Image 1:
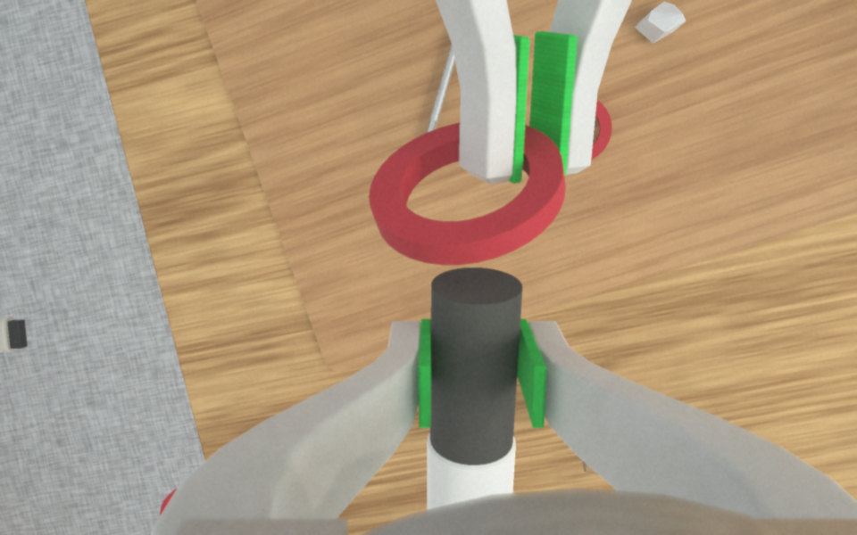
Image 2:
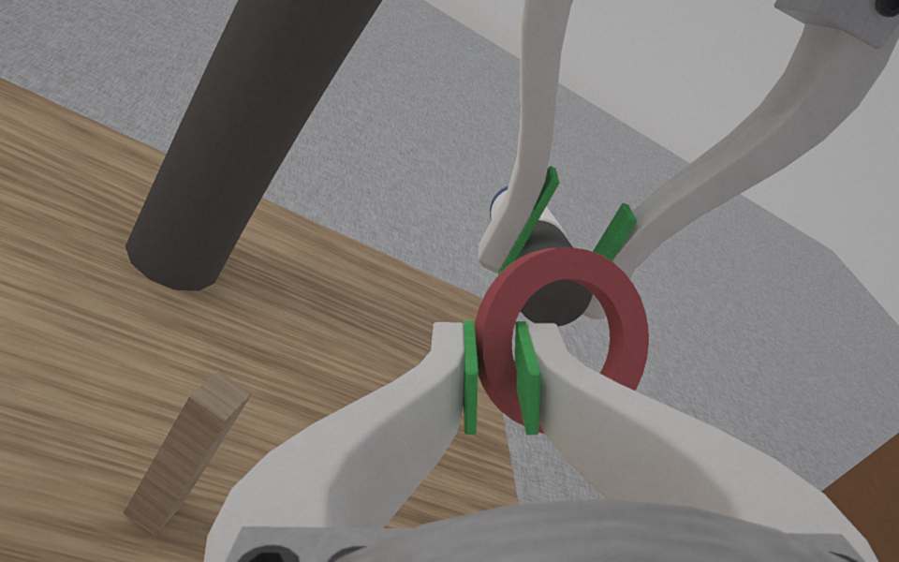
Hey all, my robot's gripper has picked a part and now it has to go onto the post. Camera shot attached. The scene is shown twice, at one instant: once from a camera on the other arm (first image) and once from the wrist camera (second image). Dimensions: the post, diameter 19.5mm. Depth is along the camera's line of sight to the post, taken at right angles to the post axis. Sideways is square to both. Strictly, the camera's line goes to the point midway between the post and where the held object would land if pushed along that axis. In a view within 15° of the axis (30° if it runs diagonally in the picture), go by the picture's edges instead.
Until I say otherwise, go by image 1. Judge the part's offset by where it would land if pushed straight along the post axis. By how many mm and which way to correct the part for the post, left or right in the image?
2.3 mm right

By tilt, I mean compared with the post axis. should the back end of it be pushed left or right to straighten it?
right

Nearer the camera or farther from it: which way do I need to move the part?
Nearer the camera.

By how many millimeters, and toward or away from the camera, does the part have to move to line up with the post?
6.5 mm toward the camera.

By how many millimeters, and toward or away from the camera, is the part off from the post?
6.5 mm away from the camera.

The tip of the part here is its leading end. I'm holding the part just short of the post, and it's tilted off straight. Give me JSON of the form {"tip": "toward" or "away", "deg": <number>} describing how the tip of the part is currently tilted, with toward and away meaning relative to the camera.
{"tip": "away", "deg": 23}

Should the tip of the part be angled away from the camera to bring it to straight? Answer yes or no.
no
